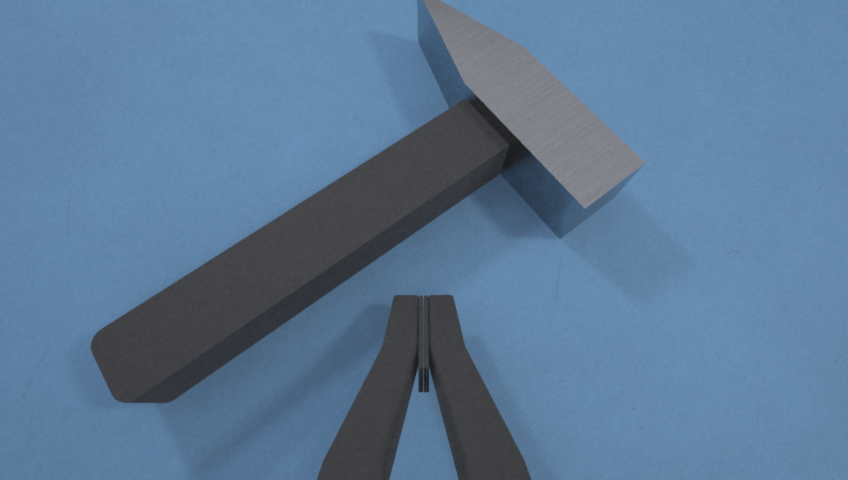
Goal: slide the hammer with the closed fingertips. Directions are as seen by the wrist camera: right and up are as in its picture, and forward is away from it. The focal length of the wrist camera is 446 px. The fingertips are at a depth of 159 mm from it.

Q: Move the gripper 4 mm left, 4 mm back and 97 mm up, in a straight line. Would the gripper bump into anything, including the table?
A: Yes.

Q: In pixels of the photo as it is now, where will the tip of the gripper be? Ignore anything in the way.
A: (412, 28)

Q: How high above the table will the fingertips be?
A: 48 mm
